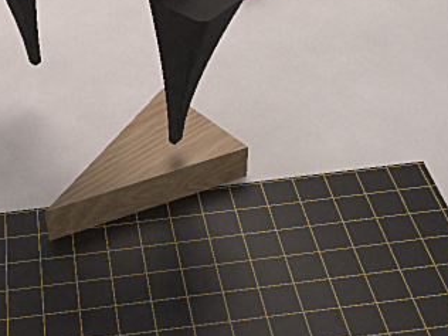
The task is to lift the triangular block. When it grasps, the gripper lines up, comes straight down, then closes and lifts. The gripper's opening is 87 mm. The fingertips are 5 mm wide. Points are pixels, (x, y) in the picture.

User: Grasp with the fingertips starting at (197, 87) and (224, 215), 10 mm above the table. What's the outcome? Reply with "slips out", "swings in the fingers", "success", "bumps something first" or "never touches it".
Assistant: slips out
